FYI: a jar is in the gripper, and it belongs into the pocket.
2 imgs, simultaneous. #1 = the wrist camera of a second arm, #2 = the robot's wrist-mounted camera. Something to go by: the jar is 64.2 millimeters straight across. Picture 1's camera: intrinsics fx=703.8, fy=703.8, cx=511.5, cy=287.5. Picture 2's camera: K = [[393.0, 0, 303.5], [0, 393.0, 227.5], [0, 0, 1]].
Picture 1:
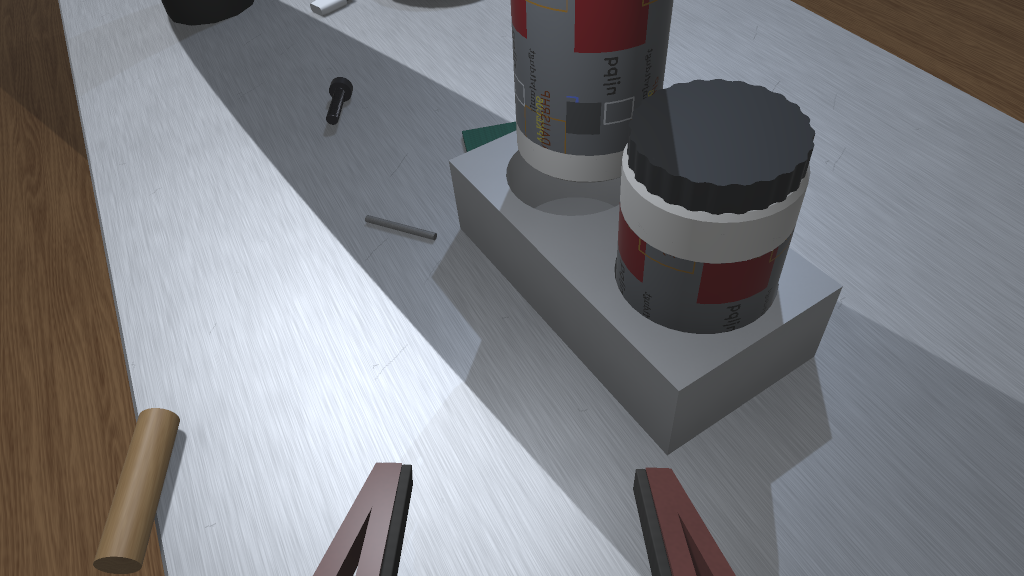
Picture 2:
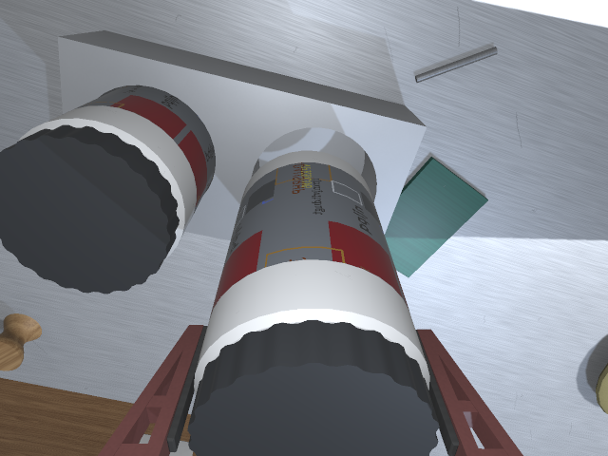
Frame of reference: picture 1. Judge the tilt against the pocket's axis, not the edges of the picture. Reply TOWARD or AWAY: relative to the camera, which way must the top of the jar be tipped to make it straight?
TOWARD
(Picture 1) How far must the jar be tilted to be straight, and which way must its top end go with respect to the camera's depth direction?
2 degrees, top end toward the camera
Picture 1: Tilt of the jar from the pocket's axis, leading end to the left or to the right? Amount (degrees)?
Left, 2°
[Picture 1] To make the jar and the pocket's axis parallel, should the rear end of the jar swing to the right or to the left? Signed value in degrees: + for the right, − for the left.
-2
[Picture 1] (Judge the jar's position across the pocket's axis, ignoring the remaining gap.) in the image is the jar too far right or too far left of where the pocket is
too far right
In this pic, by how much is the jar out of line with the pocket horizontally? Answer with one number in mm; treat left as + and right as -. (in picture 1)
-6 mm
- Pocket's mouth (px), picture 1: (573, 170)
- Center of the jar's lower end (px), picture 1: (585, 143)
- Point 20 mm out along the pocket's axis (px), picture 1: (573, 135)
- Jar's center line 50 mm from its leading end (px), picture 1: (589, 42)
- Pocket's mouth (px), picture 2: (313, 190)
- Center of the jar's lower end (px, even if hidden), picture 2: (306, 210)
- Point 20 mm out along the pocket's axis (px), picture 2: (314, 207)
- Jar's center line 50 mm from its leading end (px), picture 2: (308, 274)
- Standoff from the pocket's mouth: 15 mm
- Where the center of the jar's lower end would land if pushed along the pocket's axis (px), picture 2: (306, 197)
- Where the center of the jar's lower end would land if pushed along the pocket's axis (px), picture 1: (585, 168)
